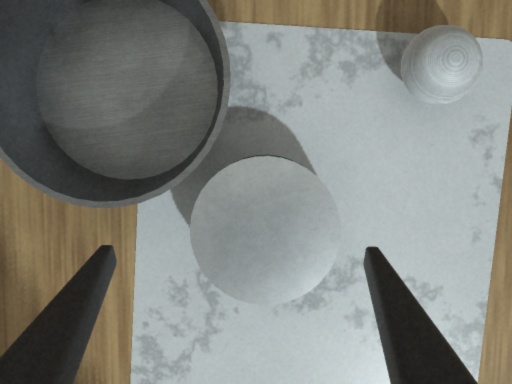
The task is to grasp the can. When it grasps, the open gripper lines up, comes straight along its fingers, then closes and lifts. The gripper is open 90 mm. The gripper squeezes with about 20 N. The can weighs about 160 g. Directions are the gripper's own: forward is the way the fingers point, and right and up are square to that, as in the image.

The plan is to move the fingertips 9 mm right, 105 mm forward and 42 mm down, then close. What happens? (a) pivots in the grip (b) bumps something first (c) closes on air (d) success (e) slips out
d
